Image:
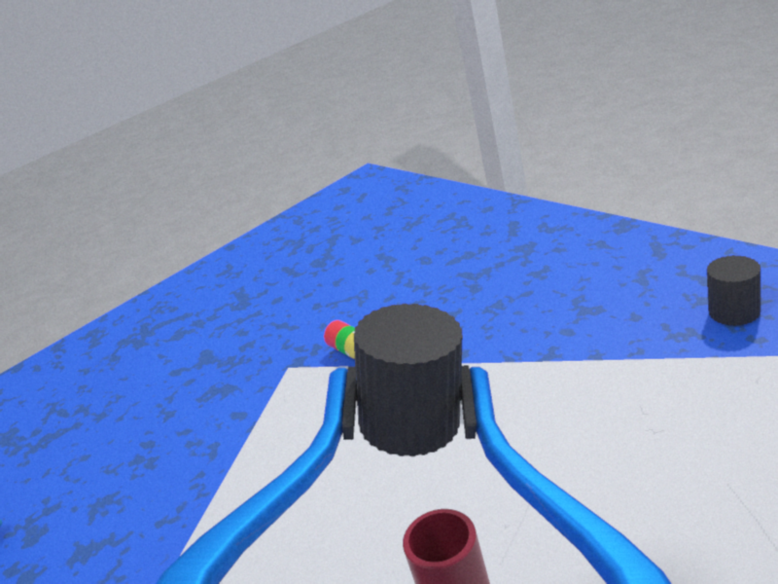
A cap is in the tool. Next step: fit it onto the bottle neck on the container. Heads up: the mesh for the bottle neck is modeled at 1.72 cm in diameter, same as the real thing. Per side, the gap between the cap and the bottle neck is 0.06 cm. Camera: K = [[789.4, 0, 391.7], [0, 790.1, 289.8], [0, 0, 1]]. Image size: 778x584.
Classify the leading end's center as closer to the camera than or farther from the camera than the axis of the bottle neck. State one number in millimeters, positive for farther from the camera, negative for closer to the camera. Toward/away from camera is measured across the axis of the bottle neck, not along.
6.3

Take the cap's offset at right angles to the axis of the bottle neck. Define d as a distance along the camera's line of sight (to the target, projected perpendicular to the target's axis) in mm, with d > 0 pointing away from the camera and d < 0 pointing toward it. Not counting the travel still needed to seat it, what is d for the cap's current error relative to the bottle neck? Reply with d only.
6.3

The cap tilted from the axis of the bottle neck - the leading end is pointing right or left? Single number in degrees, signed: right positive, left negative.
-12.4

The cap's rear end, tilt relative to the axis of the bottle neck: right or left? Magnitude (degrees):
12.4 degrees right
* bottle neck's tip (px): [438, 536]
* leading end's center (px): [408, 421]
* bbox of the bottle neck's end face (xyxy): [402, 507, 475, 568]
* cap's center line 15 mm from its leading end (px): [408, 365]
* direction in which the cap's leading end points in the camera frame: [0.02, 0.86, 0.51]
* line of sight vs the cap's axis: 49.9 degrees
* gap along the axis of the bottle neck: 29.5 mm
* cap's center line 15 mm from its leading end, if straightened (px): [392, 367]
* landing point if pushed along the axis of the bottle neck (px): [437, 515]
